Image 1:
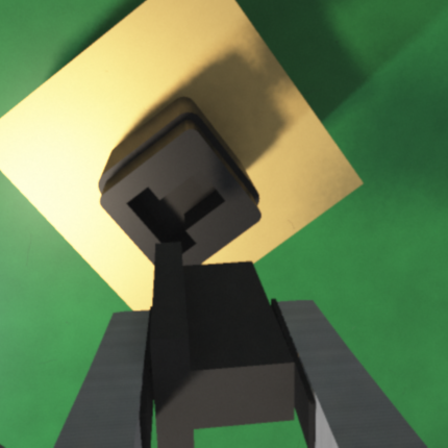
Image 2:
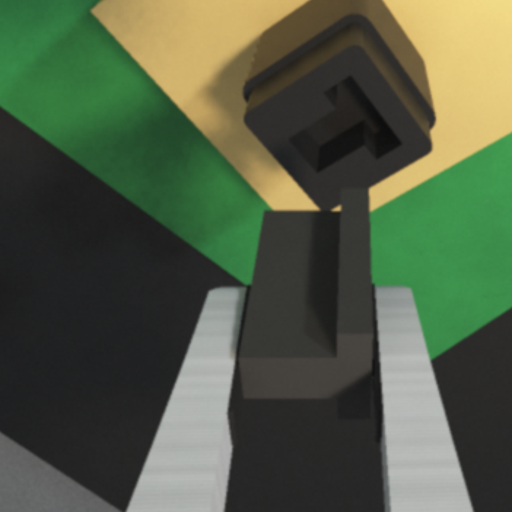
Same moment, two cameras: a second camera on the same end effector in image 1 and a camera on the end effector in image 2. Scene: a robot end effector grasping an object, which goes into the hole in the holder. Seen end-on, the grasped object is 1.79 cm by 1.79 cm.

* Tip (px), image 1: (205, 284)
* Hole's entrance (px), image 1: (181, 208)
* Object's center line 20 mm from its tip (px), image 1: (215, 343)
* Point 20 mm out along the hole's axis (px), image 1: (185, 239)
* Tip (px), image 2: (316, 229)
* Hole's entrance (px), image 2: (339, 133)
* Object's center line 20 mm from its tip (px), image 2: (311, 312)
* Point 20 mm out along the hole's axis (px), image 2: (337, 182)
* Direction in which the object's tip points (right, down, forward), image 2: [-0.02, -0.57, 0.82]
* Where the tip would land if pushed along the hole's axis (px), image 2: (325, 127)
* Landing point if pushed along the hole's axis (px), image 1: (194, 213)

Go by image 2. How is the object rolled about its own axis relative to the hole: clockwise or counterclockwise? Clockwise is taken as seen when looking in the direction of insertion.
Clockwise

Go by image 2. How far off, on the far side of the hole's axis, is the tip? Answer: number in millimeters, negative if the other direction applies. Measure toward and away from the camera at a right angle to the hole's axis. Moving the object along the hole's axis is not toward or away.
-1.3

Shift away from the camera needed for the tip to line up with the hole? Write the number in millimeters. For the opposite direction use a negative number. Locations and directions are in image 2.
1.3

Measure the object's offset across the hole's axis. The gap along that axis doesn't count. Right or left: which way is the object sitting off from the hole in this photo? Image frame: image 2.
left

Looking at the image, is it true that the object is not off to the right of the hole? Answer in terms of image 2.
Yes

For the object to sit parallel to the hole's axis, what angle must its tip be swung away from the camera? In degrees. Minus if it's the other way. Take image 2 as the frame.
3

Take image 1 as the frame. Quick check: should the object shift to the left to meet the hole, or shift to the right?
It should shift to the left.

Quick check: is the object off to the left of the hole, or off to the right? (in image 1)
It's off to the right.
